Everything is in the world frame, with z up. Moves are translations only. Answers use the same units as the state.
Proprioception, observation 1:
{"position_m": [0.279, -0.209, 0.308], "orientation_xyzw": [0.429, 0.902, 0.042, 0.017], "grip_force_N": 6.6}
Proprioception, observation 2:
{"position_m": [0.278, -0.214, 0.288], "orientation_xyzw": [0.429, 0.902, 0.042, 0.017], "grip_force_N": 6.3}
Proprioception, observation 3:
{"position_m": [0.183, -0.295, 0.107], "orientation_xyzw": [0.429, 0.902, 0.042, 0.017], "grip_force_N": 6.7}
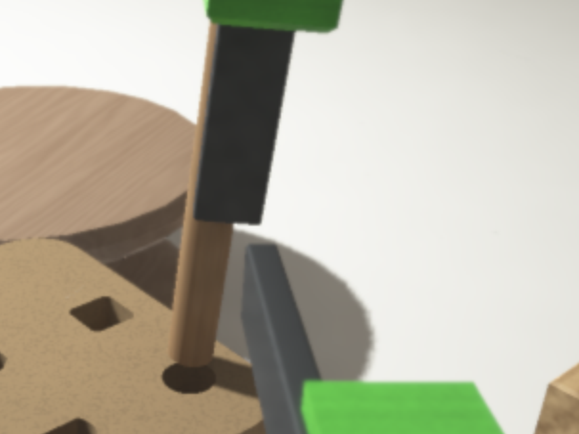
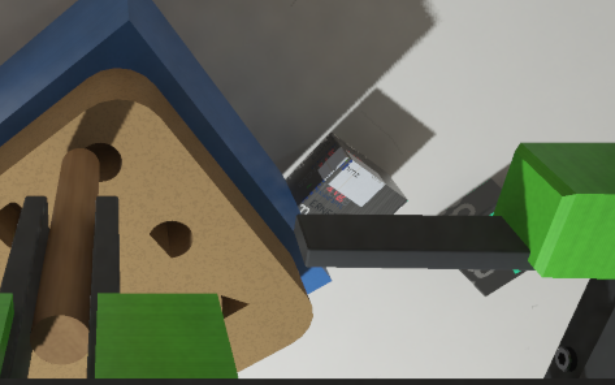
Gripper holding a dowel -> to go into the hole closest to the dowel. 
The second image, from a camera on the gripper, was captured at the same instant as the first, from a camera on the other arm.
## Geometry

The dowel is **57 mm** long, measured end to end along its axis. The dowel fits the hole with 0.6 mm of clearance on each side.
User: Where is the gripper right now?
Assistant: [0.183, -0.295, 0.107]
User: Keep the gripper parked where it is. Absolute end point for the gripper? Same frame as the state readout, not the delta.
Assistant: [0.183, -0.295, 0.107]
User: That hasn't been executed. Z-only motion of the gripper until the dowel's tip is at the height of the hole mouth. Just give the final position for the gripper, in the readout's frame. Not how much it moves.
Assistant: [0.183, -0.295, 0.105]
